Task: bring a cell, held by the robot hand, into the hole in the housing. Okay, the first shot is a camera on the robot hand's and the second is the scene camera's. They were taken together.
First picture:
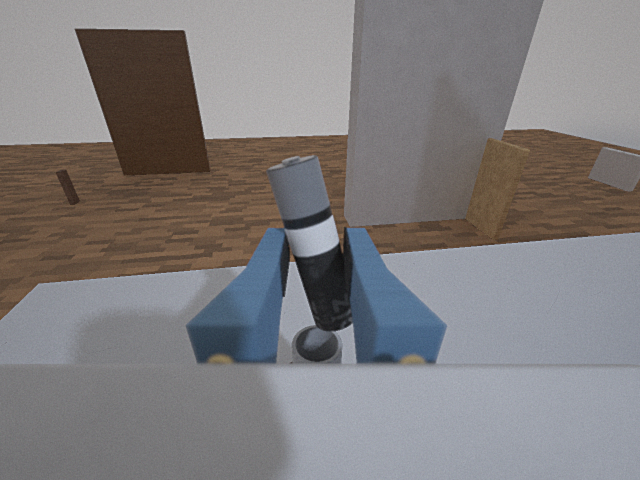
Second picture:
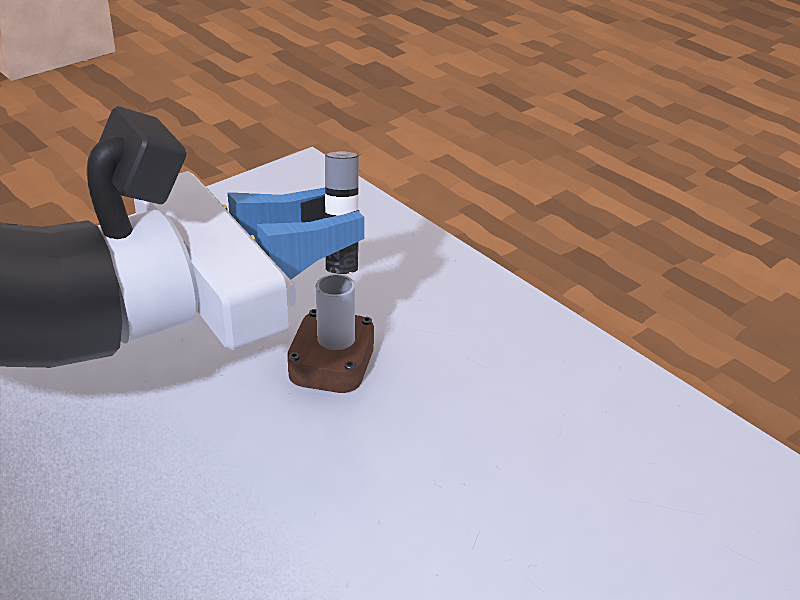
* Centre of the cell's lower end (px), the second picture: [341, 269]
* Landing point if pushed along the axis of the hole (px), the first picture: [335, 343]
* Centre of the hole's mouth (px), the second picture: [335, 284]
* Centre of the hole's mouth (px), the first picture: [317, 343]
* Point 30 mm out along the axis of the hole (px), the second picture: [334, 241]
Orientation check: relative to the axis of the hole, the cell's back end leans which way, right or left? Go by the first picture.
Left
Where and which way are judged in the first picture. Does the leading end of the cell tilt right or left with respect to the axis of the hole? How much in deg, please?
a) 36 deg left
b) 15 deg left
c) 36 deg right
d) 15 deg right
d
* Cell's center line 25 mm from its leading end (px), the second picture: [341, 226]
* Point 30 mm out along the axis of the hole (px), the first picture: [317, 290]
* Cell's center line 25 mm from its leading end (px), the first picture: [321, 265]
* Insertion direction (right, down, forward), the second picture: [-0.02, 0.80, 0.60]
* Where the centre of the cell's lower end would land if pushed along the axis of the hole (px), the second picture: [342, 292]
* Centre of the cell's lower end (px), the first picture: [336, 317]
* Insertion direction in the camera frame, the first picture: [0.00, 0.86, 0.51]
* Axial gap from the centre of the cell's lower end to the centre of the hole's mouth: 15.8 mm
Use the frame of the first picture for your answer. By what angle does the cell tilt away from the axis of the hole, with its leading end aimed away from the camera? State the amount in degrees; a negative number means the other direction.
-9
